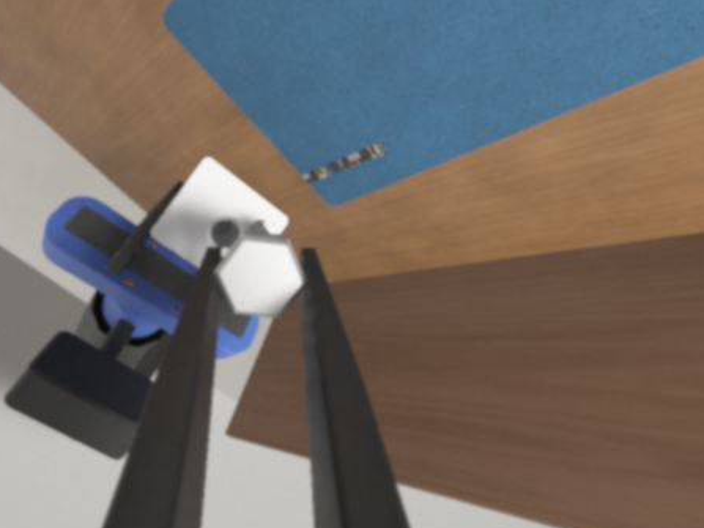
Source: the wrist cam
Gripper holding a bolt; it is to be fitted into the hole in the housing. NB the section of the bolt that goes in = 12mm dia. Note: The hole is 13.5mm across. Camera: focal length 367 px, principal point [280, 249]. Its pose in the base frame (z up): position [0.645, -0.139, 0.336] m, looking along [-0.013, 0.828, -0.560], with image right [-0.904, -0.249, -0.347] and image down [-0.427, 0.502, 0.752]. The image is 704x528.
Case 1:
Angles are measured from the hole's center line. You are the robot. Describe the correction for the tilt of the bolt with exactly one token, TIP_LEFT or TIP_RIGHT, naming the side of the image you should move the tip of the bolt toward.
TIP_LEFT

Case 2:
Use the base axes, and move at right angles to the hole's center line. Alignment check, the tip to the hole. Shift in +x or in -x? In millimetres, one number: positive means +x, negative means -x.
12

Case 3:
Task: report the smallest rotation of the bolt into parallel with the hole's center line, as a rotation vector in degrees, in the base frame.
[4, -6, -6]

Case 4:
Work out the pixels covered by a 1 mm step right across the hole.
2.2

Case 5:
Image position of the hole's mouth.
[226, 234]

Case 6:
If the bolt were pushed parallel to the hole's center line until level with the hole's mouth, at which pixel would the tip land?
[258, 229]

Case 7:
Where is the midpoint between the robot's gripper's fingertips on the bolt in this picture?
[261, 257]

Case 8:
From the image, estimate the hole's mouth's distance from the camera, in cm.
16.8 cm

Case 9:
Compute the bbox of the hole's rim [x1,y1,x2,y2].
[211, 219, 240, 249]

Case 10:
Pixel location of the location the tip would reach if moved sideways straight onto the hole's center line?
[227, 237]

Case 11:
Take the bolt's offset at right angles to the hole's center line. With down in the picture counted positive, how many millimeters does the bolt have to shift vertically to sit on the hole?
2 mm

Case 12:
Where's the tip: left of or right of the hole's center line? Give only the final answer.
right

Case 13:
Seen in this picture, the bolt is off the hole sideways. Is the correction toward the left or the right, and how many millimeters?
Toward the left, 15 mm

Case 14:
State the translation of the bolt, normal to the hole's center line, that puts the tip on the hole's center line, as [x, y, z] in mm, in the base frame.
[12.2, 2.5, 8.5]

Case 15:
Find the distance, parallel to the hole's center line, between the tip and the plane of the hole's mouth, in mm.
Can't tell exactly when looking along the axis: roughly 5 to 23 mm. A look from the side would settle it.

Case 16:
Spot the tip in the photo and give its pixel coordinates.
[261, 232]

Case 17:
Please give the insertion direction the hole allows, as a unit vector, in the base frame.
[0.26, 0.76, -0.60]
